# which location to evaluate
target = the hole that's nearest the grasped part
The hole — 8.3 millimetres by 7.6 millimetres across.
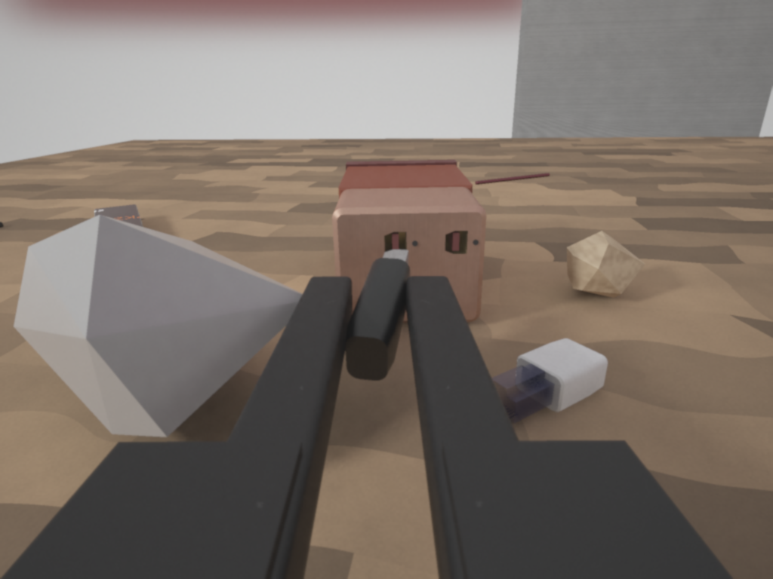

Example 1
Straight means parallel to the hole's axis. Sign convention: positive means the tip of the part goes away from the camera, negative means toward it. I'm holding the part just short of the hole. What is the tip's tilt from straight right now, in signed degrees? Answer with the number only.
-7
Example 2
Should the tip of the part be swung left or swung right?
It should be swung left.
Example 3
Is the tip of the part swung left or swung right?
It's swung right.
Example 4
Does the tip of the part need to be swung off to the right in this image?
No.
